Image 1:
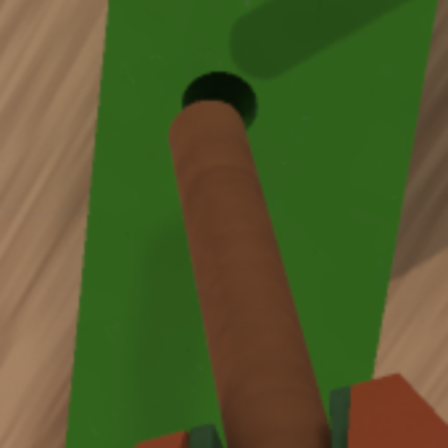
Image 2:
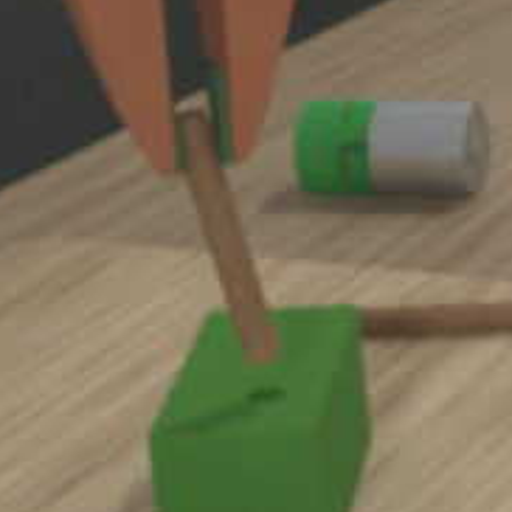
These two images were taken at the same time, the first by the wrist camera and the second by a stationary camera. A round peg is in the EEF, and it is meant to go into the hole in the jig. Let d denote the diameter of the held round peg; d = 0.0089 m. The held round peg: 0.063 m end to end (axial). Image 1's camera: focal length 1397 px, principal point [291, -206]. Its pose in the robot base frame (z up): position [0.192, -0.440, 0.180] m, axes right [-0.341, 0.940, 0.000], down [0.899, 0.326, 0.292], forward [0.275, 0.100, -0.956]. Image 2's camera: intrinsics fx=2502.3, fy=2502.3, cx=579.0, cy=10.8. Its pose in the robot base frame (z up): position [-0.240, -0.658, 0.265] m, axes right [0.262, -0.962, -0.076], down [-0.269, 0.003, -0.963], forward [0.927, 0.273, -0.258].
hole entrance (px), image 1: [219, 106]
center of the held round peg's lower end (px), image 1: [206, 133]
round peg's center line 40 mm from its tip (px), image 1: [263, 377]
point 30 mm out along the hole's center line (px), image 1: [205, 251]
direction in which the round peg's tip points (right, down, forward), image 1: [-0.19, -0.32, 0.93]
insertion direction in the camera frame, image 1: [0.00, -0.29, 0.96]
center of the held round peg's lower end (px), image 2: [264, 357]
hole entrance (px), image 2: [265, 394]
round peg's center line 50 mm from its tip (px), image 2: [202, 165]
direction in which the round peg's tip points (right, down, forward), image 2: [0.26, 0.94, 0.23]
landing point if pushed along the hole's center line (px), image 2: [268, 398]
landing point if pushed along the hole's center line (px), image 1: [211, 87]
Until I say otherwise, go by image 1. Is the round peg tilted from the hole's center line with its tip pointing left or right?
left
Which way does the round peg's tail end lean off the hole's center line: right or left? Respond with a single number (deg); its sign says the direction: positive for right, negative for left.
10.9
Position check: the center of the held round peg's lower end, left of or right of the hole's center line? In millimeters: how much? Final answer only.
left, 1.2 mm
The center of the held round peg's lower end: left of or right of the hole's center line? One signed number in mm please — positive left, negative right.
1.2
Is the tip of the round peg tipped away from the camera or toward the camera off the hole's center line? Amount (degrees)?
toward, 1.1 degrees
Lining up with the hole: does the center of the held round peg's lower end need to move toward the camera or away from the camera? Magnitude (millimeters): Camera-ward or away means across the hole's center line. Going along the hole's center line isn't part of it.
away, 2.4 mm
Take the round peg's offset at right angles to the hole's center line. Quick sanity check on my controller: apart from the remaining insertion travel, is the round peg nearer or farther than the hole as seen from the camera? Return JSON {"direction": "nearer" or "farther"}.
{"direction": "nearer"}
